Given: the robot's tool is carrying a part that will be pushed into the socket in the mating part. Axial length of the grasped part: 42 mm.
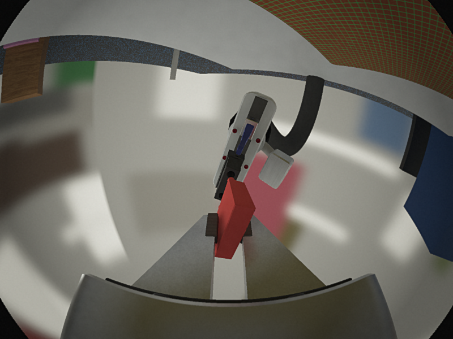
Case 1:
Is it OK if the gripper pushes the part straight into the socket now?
No. Tilt the part's rear end 9.6° to the left and 14.4° away from the viewer, pivoting on its tip. Shift the part 1.2 mm to the left. Then push it straight in.
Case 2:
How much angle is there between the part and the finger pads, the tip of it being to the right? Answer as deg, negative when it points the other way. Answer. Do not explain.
-5.0
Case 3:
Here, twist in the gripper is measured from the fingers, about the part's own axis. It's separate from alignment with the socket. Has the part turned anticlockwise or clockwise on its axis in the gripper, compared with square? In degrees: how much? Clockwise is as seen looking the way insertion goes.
17.7° clockwise
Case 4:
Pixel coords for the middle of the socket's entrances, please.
[226, 185]
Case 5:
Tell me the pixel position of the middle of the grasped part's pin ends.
[226, 193]
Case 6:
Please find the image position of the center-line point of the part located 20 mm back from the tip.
[228, 210]
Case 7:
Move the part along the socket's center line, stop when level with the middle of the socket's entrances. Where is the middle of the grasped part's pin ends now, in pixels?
[227, 186]
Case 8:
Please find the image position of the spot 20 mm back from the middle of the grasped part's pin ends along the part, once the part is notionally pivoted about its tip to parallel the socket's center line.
[221, 215]
